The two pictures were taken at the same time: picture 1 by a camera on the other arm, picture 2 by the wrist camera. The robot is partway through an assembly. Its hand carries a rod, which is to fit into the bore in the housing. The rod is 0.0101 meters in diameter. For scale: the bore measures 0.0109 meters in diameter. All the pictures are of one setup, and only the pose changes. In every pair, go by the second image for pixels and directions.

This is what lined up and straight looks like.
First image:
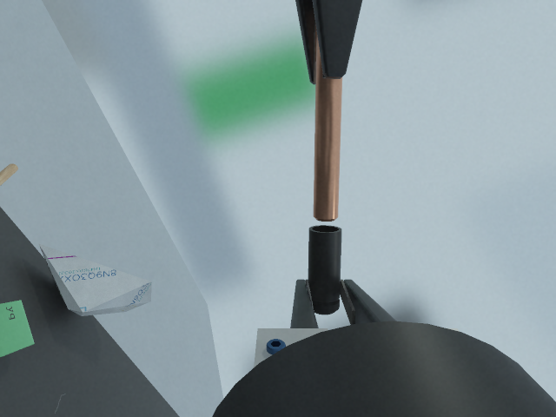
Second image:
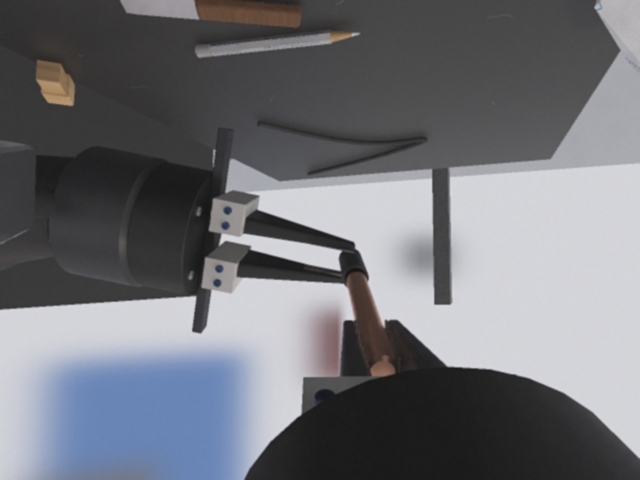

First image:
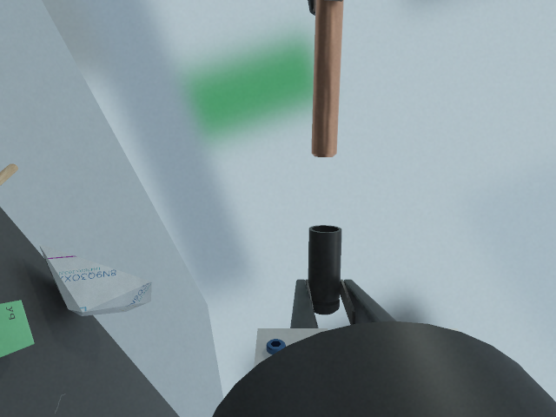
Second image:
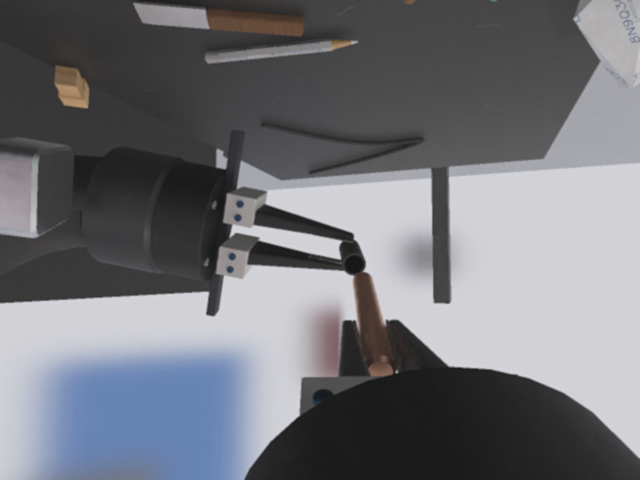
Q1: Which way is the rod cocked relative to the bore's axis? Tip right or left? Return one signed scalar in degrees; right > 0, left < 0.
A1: 3

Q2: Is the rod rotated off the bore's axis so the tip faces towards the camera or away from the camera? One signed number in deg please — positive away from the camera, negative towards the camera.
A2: 1
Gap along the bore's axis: 29 mm

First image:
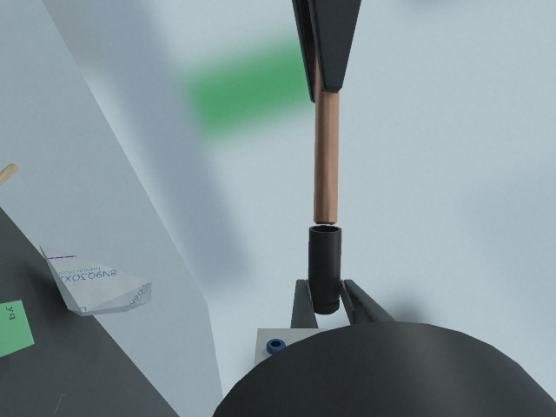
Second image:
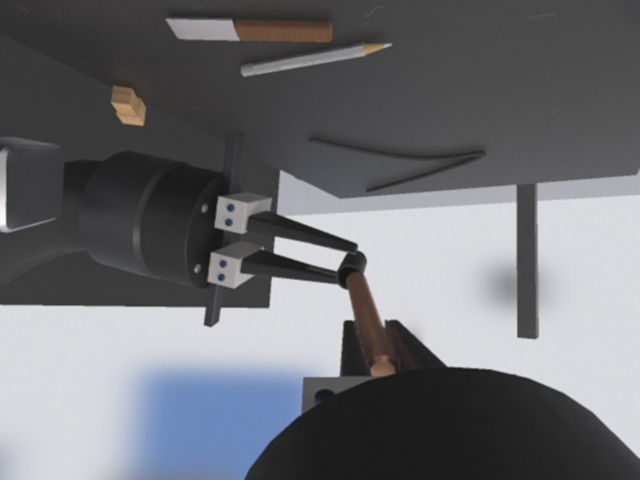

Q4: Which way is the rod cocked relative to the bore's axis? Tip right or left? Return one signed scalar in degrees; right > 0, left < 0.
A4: -12
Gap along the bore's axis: 1 mm
